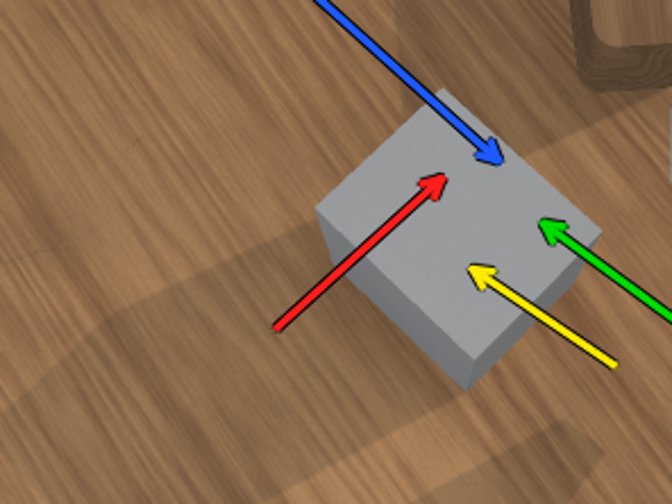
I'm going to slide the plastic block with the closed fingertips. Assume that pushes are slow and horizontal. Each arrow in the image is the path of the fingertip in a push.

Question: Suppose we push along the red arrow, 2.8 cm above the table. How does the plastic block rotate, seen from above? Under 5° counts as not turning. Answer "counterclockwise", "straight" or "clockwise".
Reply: clockwise
